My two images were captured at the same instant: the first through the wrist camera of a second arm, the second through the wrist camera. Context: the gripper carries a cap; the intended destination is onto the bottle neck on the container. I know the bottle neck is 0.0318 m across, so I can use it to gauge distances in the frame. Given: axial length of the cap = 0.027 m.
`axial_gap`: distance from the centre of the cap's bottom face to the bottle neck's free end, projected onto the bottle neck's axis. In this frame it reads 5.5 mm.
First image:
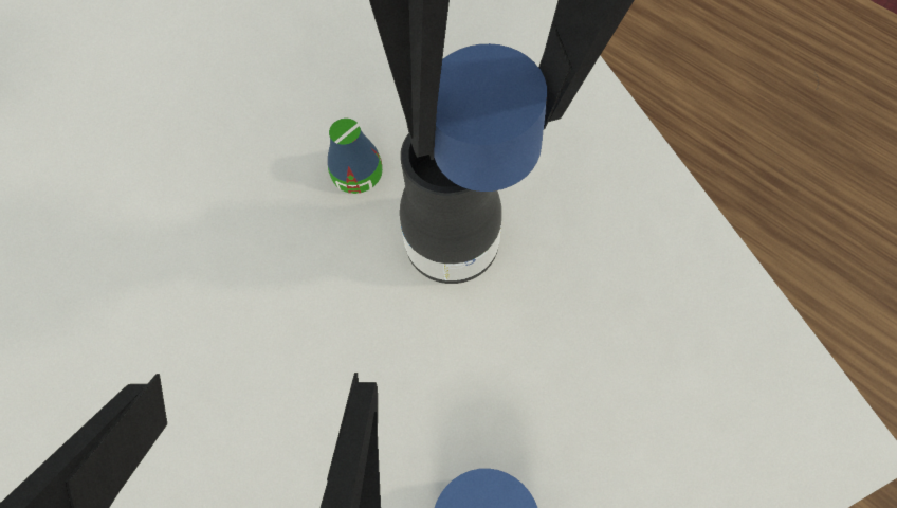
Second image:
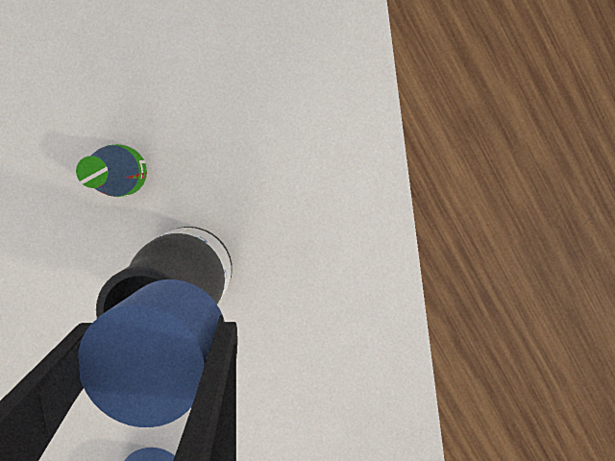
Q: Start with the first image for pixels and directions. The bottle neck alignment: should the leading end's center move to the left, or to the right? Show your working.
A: Leading end at (486, 144), bottle neck at (447, 152)
Gap along the axis ≈ 5.5 mm
Pushed straight on, it lands at (486, 153)
Its miss has a component of 38.8 px to the right
Scale that way ≈ 3.01 px/mm
Offset = 38.8 / 3.01 = 12.9 mm
So: Left
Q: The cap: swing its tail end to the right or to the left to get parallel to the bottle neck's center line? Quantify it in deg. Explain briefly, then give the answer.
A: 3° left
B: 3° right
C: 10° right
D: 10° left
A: Leading end at (486, 144)
20 mm back along its center line: (485, 106)
If it were straight, that would be at (488, 105)
The difference has a component of 3.5 px to the left
At about 3.39 px/mm, that's 3.5 / 3.39 = 1.0 mm
Its tail end leans asin(1.0 / 20) = 3° that way, so its leading end points to the right
So: B
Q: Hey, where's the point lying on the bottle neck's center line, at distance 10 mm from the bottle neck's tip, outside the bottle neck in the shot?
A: (446, 135)
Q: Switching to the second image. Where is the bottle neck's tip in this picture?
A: (141, 313)
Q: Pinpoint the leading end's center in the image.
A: (173, 331)
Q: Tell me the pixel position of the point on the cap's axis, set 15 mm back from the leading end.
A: (156, 349)
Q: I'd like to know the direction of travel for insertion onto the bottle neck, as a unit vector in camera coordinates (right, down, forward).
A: [0.01, -0.14, 0.99]
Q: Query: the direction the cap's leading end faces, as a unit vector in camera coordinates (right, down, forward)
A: [0.06, -0.14, 0.99]
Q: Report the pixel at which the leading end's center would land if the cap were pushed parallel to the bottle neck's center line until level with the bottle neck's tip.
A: (178, 325)
